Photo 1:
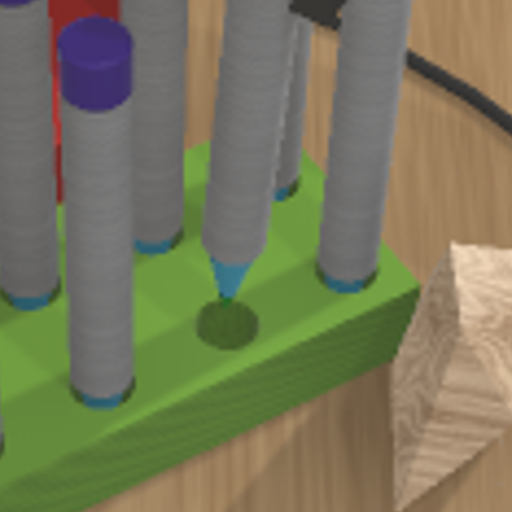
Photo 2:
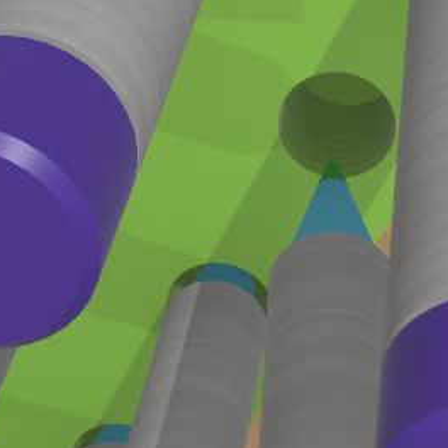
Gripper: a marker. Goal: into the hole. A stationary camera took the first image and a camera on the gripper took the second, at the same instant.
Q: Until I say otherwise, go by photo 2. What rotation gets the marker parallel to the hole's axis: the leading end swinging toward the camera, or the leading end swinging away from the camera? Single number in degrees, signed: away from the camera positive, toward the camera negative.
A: 2

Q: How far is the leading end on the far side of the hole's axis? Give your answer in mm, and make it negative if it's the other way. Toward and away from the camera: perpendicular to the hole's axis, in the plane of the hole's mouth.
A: 1.6

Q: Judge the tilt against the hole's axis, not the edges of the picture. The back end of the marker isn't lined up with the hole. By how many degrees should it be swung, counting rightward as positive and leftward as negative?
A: -4°
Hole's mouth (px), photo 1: [226, 324]
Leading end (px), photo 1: [225, 306]
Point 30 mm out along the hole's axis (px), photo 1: [230, 250]
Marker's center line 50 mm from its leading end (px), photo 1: [240, 188]
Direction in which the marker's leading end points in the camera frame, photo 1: [-0.09, 0.53, 0.84]
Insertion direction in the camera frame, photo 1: [-0.05, 0.60, 0.80]
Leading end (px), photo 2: [332, 166]
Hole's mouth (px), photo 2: [336, 126]
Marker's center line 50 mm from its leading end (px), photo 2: [332, 386]
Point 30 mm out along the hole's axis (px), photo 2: [321, 228]
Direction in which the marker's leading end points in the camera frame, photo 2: [0.00, -0.61, 0.79]
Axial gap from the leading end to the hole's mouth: 9.5 mm
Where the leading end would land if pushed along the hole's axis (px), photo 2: [337, 135]
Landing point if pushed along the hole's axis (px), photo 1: [224, 328]
